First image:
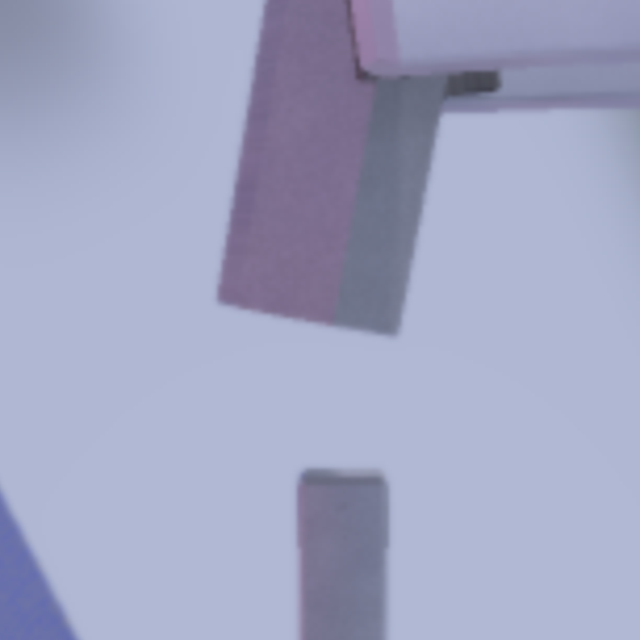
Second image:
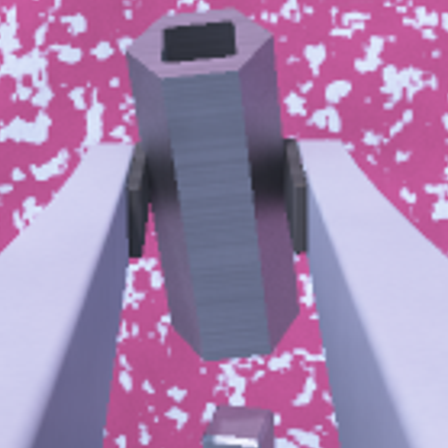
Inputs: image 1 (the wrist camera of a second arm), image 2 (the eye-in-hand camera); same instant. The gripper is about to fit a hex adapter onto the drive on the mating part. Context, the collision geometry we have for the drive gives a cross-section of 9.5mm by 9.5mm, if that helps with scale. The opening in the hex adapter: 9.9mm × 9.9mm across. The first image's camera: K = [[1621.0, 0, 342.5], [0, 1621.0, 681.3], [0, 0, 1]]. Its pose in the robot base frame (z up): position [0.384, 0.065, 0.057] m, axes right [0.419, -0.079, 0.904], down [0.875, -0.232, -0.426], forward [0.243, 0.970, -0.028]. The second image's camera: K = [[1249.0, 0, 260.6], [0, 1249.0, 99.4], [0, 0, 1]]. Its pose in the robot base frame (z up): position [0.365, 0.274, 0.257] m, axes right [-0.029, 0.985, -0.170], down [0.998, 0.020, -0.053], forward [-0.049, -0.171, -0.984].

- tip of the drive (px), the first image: (343, 472)
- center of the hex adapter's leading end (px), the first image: (305, 319)
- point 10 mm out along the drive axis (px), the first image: (343, 377)
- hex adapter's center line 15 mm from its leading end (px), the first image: (332, 171)
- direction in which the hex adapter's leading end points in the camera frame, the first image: [-0.18, 0.96, 0.23]
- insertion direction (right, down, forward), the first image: [0.00, 0.97, 0.23]
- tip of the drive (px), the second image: (237, 421)
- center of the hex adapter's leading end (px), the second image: (235, 320)
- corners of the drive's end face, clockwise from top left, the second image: (220, 403), (268, 409), (256, 440), (206, 434)
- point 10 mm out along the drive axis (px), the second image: (234, 367)
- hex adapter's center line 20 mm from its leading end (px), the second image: (222, 218)
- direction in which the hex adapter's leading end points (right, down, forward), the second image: [0.09, 0.84, 0.53]
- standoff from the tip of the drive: 16 mm
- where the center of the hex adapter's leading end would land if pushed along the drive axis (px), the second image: (240, 406)
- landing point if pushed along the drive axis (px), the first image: (306, 472)
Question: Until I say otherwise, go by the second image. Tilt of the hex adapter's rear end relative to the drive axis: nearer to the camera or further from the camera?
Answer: nearer
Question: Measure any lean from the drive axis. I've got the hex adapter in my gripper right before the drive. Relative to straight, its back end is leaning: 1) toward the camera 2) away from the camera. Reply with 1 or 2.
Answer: 1
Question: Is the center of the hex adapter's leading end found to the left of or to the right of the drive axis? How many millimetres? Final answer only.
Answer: right, 1 mm
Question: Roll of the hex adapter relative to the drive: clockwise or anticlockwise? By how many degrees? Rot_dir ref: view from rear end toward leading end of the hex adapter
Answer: anticlockwise, 16.6°
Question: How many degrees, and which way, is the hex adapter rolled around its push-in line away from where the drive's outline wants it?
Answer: 16.6° counterclockwise.
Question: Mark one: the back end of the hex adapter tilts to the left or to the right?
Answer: left
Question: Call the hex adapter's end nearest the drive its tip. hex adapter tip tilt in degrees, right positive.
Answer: 3.1
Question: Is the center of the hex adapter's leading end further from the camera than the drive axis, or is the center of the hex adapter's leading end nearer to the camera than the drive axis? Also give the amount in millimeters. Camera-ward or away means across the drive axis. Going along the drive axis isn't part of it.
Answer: further, 4 mm
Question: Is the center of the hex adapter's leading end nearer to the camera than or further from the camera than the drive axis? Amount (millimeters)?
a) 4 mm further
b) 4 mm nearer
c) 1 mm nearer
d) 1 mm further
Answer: a
